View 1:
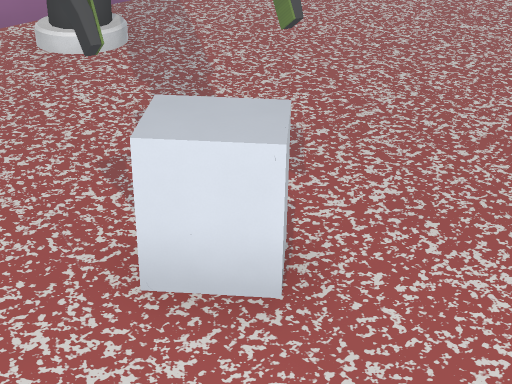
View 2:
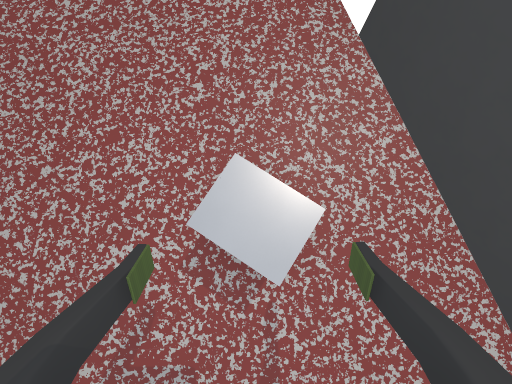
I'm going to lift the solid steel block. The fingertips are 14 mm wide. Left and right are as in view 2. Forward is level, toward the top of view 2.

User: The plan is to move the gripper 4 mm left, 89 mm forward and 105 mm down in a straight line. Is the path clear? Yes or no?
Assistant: No
